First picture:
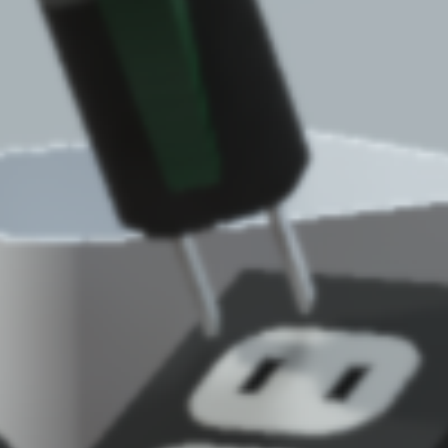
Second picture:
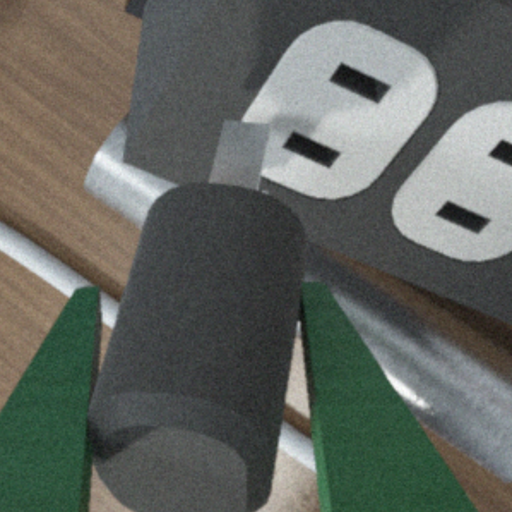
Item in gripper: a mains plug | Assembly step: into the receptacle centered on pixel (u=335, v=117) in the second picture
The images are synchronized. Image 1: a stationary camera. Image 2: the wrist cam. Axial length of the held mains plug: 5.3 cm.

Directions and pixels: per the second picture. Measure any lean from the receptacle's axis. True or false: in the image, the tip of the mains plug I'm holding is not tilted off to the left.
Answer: True
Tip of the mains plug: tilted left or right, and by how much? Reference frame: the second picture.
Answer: Right by 8.7°
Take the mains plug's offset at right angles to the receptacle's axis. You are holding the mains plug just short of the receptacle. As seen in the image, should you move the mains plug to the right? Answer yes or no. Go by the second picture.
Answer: Yes
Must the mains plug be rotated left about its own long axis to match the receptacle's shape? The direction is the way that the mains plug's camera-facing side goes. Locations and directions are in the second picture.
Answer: No
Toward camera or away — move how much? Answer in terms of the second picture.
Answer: 3.9 mm toward the camera.
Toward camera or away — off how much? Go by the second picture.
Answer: 3.9 mm away from the camera.
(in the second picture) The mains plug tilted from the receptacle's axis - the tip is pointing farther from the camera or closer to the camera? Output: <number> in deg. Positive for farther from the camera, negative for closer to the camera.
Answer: -4.6
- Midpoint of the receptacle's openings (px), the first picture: (303, 379)
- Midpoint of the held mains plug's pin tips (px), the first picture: (261, 315)
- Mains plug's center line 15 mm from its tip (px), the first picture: (224, 212)
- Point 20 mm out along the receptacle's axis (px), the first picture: (267, 246)
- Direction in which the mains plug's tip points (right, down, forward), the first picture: [0.30, 0.87, 0.39]
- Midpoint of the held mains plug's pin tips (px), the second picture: (247, 158)
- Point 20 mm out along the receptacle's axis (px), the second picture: (343, 210)
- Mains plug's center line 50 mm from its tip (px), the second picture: (180, 458)
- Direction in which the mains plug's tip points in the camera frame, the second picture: [0.19, -0.76, 0.62]
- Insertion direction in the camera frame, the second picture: [0.05, -0.71, 0.70]
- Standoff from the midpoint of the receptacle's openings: 3.2 mm
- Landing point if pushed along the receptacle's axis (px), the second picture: (247, 145)
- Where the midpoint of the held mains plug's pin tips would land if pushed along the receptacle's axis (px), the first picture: (266, 336)
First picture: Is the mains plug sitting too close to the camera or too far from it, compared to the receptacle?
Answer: Too far
